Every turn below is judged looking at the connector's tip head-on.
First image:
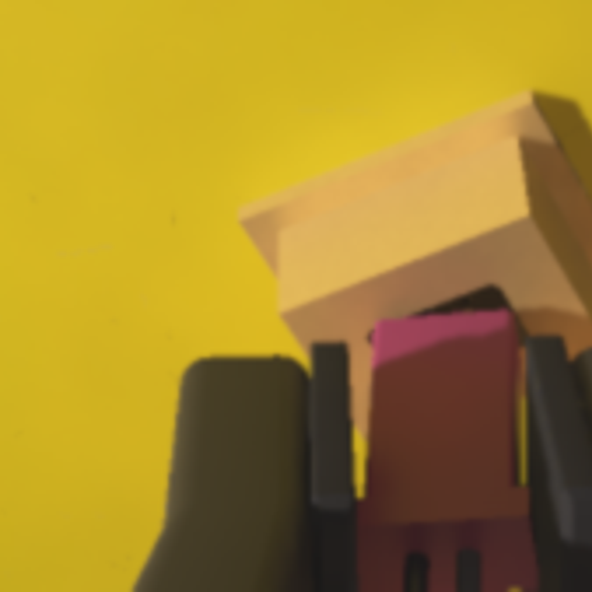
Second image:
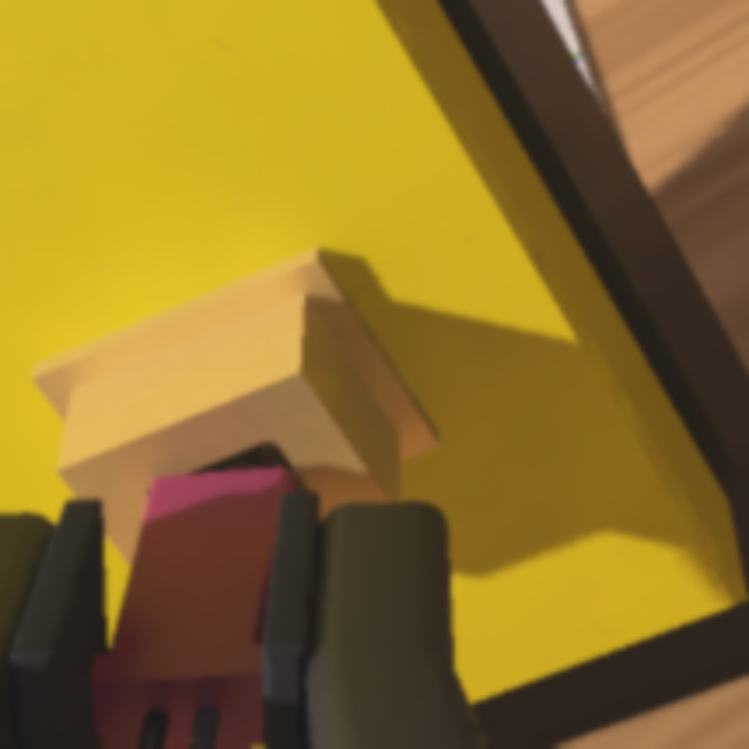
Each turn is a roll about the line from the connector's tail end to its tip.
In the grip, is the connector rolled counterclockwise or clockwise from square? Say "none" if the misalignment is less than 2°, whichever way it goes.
clockwise
